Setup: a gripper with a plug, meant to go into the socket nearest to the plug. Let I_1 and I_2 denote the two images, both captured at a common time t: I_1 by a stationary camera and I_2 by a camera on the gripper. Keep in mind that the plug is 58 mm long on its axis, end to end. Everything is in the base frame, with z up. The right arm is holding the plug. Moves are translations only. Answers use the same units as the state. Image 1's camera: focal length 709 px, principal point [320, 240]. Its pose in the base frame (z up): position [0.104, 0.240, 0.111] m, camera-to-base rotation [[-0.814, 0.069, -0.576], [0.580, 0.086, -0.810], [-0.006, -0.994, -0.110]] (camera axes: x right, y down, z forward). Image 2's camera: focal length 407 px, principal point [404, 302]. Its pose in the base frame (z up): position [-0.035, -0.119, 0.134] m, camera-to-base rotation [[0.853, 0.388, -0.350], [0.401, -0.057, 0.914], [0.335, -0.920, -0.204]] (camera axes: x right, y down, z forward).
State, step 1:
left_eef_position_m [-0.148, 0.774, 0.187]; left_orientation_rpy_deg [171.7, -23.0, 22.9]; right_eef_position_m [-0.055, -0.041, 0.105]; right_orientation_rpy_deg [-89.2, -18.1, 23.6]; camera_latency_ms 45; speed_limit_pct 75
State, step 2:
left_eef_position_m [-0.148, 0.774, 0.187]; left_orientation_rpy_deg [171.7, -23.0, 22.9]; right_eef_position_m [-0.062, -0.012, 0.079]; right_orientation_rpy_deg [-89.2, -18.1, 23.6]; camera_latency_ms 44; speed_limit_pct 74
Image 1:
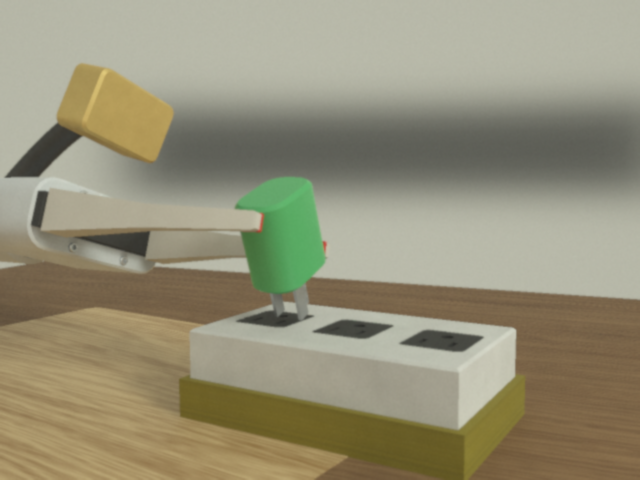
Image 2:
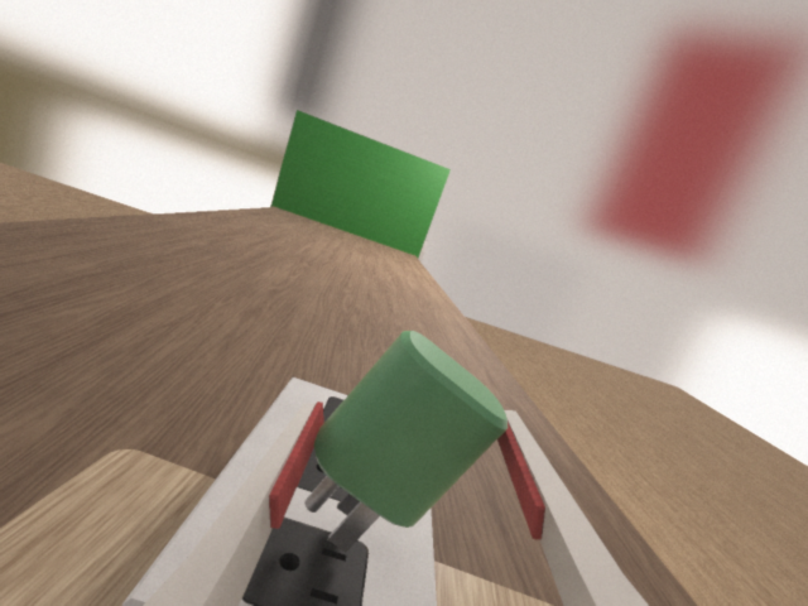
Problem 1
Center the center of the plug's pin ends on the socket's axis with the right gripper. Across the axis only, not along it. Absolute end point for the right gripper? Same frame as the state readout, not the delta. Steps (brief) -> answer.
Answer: Now at [-0.062, -0.012, 0.079]
Move by [0.005, -0.011, 0.000]
x: -0.062 + 0.005 = -0.057
y: -0.012 - 0.011 = -0.023
z: 0.079 + 0.000 = 0.079
Answer: [-0.057, -0.023, 0.079]

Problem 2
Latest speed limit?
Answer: 74%
